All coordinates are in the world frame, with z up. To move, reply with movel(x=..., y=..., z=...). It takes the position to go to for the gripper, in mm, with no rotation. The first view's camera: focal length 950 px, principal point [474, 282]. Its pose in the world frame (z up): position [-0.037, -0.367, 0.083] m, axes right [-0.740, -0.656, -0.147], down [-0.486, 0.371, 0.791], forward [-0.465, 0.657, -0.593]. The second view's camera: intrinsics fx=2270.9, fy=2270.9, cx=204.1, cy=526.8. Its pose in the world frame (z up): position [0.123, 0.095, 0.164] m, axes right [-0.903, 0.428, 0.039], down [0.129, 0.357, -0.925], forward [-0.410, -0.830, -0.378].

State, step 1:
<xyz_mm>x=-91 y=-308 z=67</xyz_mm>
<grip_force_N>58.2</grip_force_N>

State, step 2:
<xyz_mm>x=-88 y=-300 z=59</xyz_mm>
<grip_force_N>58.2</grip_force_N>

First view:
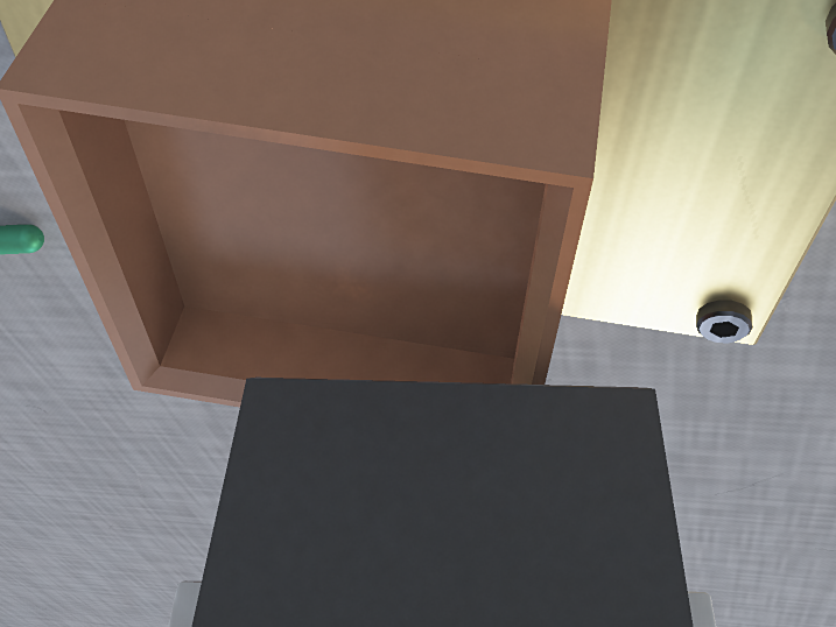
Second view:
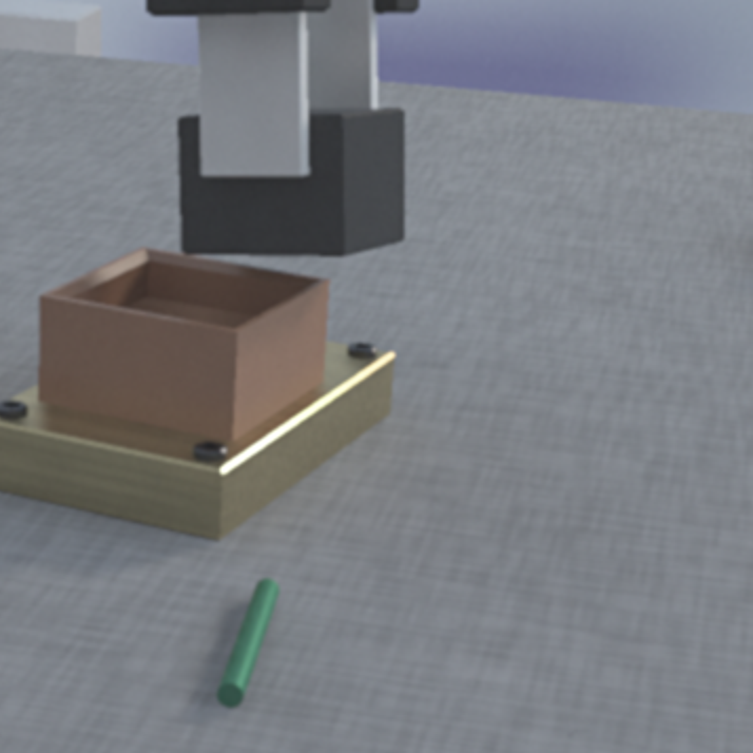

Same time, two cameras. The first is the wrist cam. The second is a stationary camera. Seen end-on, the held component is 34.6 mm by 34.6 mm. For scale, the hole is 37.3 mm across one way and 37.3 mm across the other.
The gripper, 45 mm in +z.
movel(x=-88, y=-300, z=104)
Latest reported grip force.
58.2 N
